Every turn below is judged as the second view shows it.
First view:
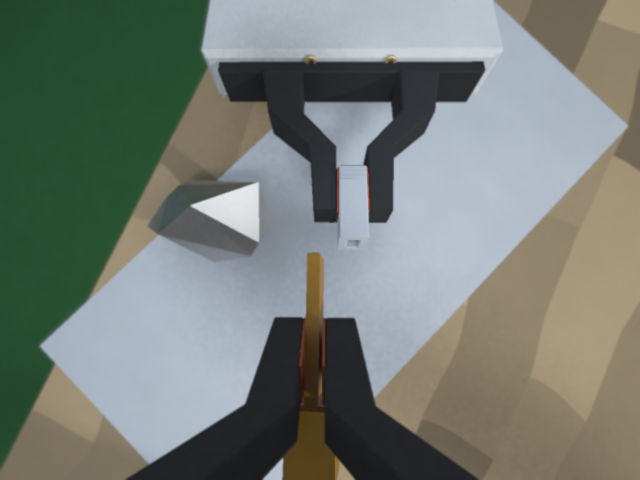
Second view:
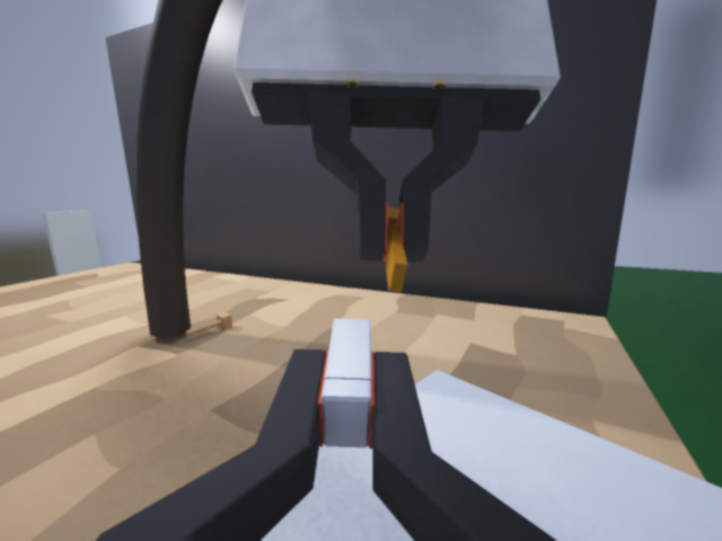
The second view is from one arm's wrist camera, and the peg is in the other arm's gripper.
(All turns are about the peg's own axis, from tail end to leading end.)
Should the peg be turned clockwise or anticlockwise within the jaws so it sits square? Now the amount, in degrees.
anticlockwise, 7°
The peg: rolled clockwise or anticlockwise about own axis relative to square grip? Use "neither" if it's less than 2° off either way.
clockwise
